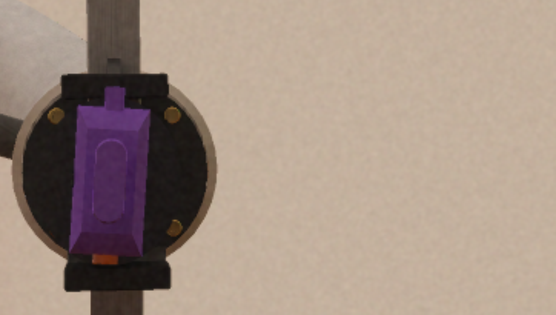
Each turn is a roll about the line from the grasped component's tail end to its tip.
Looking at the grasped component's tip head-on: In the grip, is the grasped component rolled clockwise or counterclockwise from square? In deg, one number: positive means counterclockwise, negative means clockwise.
-4

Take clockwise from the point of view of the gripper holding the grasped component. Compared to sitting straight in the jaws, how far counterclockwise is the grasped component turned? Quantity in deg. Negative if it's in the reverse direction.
4

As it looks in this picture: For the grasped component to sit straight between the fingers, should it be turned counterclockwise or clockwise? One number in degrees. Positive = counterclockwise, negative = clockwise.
4
